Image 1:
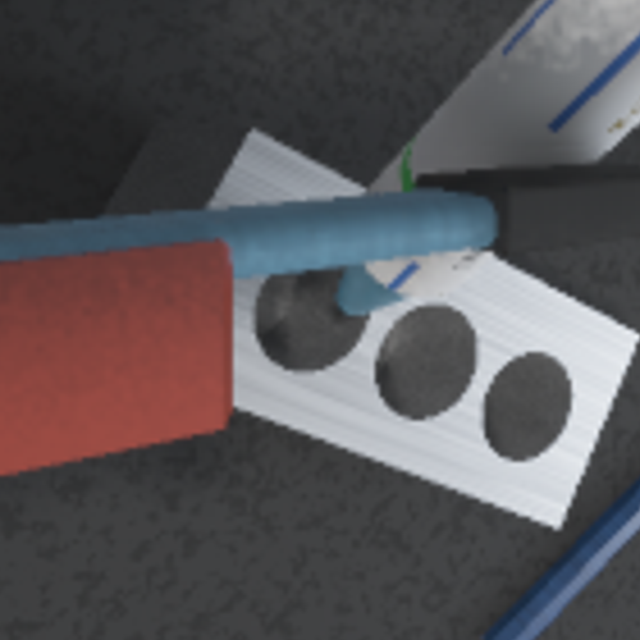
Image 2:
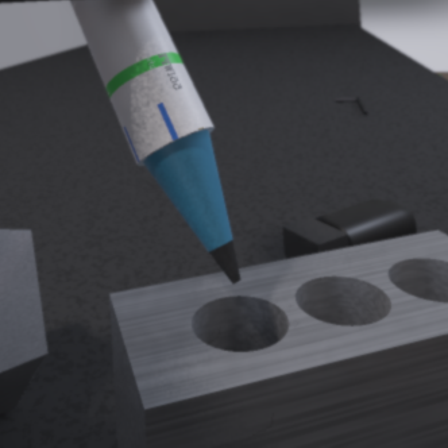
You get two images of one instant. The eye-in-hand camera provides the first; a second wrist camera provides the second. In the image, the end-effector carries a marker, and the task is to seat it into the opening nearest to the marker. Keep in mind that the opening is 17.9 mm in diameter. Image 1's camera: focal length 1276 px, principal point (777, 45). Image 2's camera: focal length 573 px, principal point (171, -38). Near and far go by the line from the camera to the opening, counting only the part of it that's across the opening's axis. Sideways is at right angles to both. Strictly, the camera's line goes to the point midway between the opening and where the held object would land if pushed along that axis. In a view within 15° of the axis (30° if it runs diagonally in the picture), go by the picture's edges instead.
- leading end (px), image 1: (336, 317)
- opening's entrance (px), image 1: (314, 310)
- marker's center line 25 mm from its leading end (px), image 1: (411, 241)
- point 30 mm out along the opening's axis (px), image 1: (418, 344)
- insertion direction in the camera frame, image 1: [-0.70, 0.00, 0.71]
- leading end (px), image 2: (236, 282)
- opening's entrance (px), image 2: (239, 321)
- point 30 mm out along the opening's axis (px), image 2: (229, 155)
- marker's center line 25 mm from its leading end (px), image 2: (179, 153)
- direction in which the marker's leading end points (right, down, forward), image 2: [0.42, 0.81, -0.42]
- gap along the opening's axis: 7.1 mm
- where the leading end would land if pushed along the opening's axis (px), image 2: (239, 321)
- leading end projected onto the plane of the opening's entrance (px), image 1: (313, 310)
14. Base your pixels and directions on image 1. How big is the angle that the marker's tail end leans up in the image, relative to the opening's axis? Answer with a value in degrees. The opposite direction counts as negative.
29
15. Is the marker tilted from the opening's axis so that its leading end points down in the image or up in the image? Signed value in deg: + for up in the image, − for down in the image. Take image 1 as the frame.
-29
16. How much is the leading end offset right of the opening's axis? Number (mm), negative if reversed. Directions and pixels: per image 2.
-0.1
